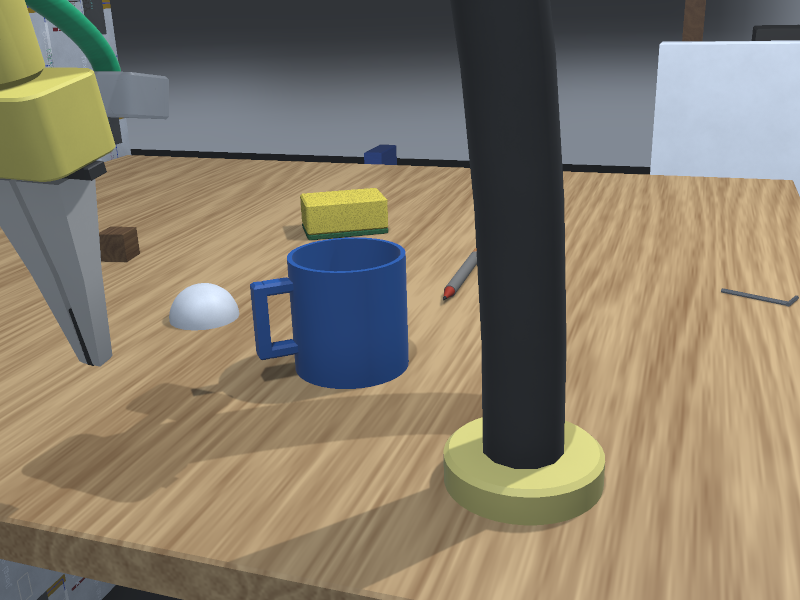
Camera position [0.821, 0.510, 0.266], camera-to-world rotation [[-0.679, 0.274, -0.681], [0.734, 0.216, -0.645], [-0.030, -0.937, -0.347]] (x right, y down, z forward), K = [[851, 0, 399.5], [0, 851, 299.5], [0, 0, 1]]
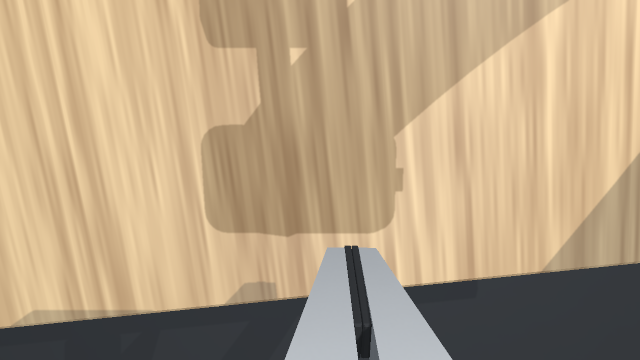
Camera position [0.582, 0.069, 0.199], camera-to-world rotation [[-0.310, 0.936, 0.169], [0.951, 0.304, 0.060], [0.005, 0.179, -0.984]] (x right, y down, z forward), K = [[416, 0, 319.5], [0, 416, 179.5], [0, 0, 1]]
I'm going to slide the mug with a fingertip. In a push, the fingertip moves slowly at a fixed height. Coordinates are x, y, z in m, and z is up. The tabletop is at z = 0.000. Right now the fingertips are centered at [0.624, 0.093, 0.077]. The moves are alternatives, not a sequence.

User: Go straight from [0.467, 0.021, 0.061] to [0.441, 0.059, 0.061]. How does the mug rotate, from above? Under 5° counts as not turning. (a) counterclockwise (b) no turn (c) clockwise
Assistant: b

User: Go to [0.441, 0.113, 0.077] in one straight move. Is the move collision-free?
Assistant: No.

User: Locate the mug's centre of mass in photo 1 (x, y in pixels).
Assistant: [342, 320]

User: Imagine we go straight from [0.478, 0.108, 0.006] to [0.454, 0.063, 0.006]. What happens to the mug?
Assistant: It slides, and turns clockwise by about 25° (seen from above).

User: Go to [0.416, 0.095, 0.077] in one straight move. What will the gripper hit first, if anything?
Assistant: The mug

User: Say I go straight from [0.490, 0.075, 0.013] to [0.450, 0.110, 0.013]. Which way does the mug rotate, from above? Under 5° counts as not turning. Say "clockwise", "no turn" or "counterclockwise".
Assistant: counterclockwise

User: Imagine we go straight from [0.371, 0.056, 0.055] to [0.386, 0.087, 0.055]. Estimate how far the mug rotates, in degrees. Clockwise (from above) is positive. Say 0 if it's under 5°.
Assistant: 24

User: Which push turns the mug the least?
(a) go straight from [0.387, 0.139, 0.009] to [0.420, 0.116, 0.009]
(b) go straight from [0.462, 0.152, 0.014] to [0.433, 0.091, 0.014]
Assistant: (b)

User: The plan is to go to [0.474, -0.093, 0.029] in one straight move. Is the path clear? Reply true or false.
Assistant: true
